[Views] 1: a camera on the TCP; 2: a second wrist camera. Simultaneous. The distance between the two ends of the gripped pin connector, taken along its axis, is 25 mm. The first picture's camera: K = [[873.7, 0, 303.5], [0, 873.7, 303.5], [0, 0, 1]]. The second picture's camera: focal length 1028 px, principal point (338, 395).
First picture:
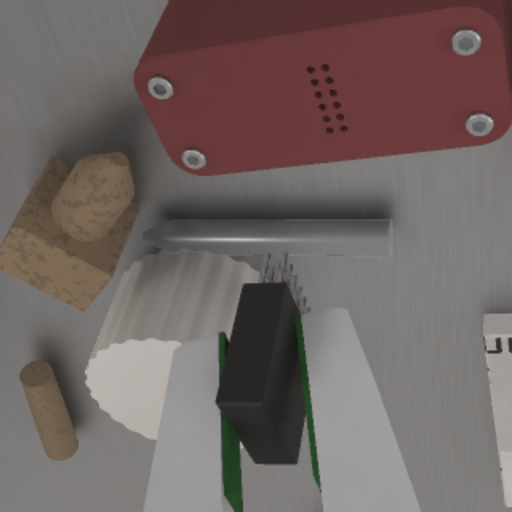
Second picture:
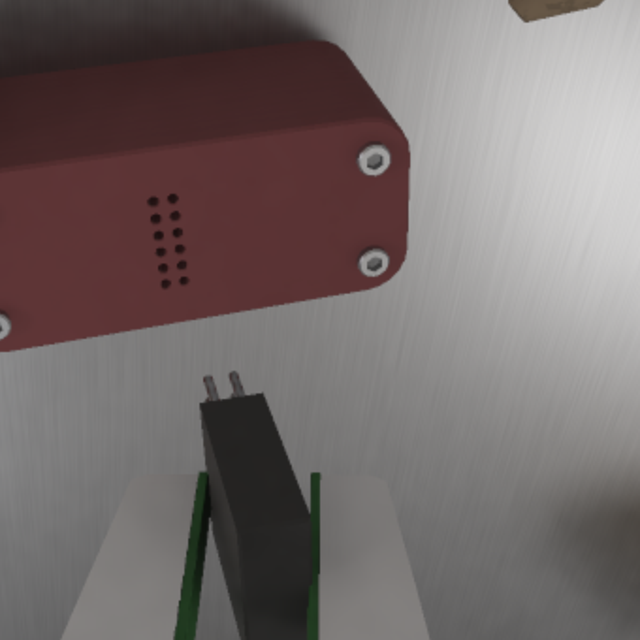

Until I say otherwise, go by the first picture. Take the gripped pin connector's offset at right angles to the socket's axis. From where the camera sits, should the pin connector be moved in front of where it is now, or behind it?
in front

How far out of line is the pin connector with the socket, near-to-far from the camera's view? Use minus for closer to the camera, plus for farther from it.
+1.5 mm

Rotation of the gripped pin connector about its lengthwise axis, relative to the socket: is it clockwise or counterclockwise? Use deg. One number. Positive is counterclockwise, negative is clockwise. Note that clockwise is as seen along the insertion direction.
-2

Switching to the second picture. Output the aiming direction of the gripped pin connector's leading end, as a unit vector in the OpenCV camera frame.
[-0.27, -0.55, 0.79]

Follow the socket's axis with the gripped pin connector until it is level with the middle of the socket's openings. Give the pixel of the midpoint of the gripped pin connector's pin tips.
(168, 232)

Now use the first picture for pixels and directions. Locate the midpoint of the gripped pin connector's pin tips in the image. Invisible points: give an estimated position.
(288, 282)

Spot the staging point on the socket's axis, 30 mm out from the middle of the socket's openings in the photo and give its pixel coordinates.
(298, 223)

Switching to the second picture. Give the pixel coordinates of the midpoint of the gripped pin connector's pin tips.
(225, 428)

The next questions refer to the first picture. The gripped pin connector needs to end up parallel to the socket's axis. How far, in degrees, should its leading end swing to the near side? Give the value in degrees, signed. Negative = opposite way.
-4

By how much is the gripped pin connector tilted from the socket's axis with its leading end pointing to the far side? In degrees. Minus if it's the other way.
-4

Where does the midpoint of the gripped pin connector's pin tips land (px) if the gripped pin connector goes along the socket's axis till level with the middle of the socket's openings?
(329, 108)

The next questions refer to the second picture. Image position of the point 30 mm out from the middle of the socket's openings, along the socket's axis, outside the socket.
(208, 379)

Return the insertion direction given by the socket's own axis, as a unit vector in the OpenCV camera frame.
[-0.27, -0.62, 0.74]

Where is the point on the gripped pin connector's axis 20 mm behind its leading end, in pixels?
(266, 560)

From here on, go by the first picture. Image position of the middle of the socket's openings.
(327, 100)

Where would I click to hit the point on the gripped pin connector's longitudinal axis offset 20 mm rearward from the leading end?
(264, 405)

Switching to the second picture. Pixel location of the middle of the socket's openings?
(169, 242)

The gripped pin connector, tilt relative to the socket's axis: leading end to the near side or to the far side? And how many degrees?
Far side, 5 degrees

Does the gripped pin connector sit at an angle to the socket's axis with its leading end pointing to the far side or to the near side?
Far side
